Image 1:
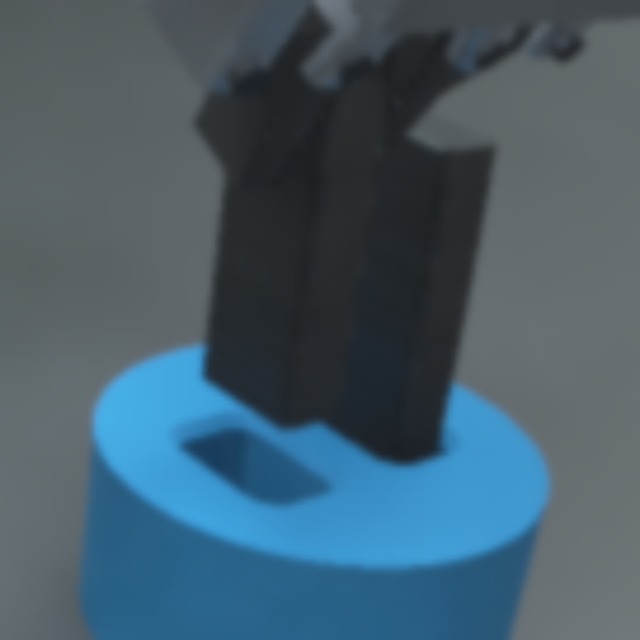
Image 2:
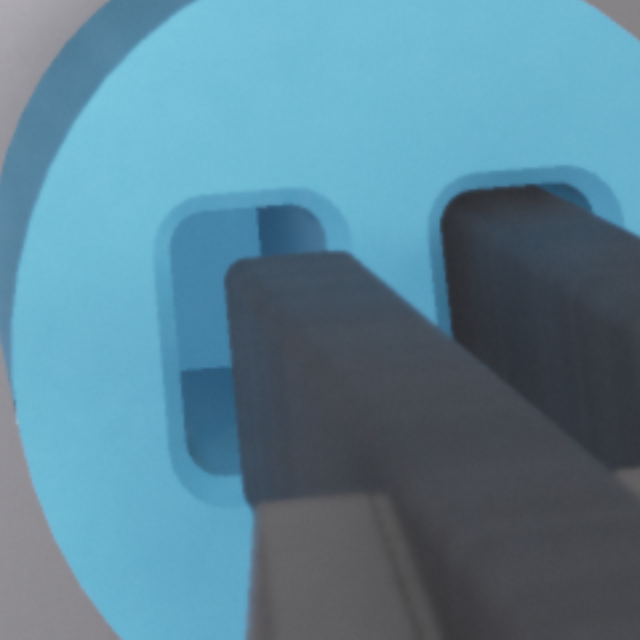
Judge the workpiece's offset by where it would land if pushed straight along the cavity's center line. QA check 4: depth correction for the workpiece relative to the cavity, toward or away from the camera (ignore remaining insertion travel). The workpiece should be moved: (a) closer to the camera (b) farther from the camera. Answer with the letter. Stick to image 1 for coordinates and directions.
a
